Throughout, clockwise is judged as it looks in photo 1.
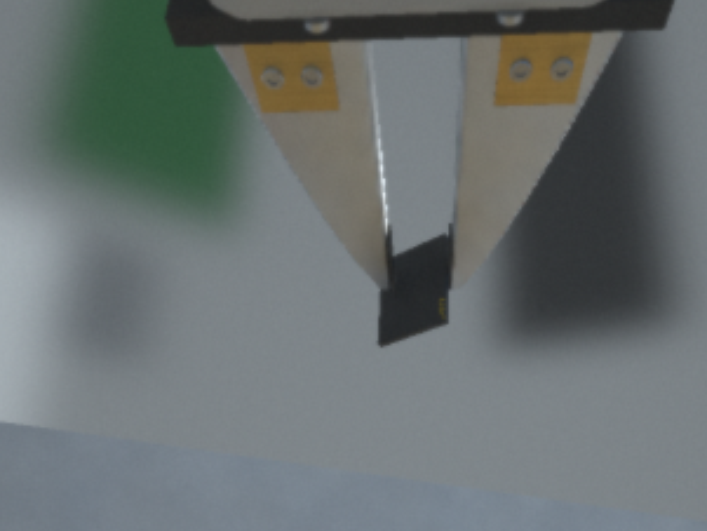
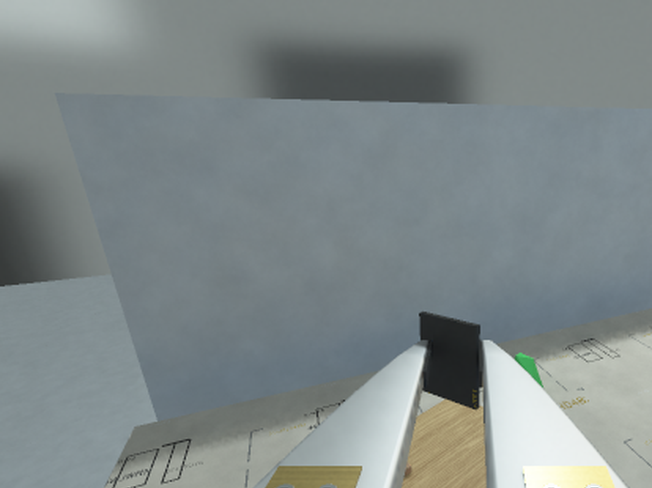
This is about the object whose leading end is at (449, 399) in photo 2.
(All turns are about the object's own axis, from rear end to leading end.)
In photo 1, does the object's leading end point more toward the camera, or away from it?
Toward
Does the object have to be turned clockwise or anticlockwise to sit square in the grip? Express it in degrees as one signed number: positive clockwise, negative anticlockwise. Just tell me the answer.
31.0
